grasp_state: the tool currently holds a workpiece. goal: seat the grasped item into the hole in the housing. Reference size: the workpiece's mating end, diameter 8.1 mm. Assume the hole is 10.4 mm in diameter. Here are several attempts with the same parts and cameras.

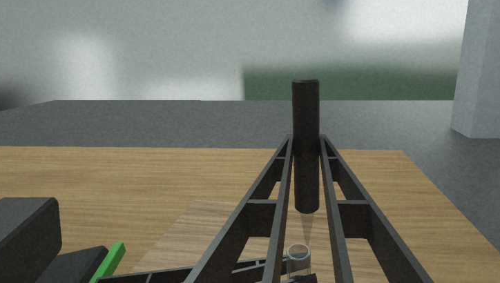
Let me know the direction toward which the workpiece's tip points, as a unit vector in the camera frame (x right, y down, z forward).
[0.02, 0.96, 0.26]

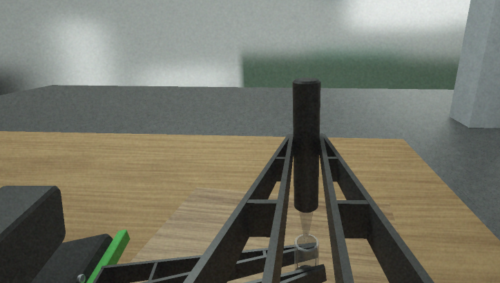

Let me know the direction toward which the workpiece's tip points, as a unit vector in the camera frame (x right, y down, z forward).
[0.01, 0.95, 0.30]
